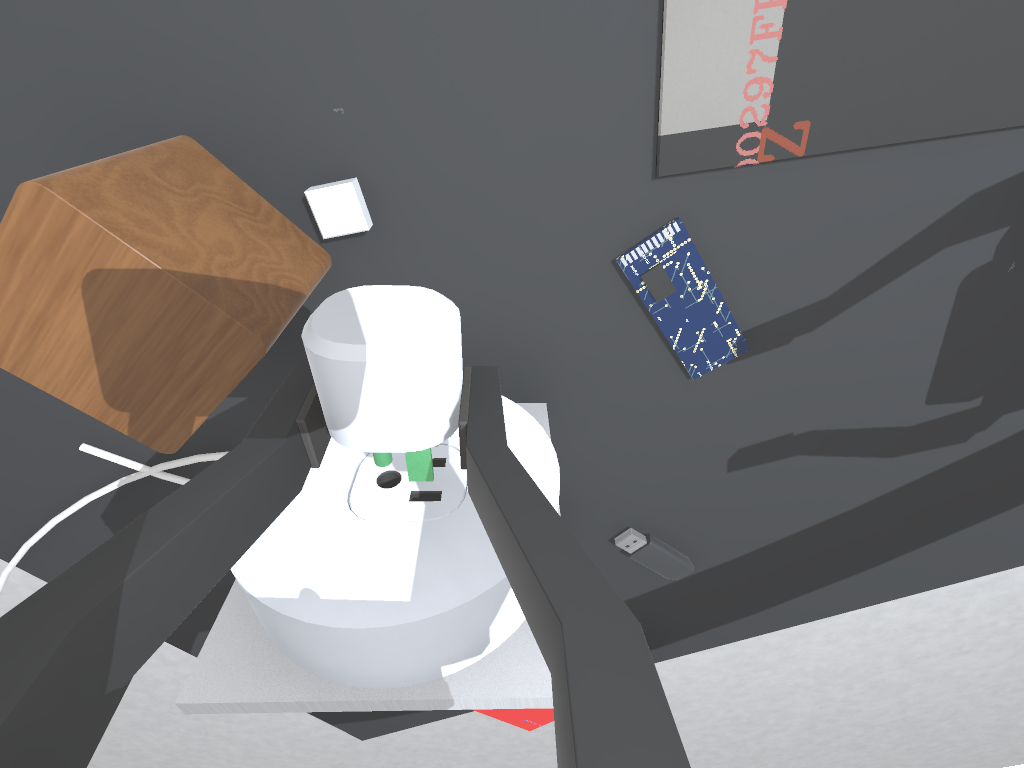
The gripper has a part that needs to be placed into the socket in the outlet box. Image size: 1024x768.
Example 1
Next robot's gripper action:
Swing the part's back end 3° further from the camera, pivoting on its leading end. Then slide it straight in.
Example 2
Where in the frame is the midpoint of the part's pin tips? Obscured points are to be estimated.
(405, 461)
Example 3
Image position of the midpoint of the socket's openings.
(410, 479)
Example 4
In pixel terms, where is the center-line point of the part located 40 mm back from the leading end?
(386, 336)
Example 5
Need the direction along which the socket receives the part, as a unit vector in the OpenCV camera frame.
[0.01, 0.81, 0.59]
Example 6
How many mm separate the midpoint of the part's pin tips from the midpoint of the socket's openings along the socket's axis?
7 mm
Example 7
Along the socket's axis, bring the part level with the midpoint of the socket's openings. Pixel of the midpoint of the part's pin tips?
(408, 479)
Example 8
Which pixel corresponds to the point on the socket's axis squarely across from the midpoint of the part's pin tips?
(407, 461)
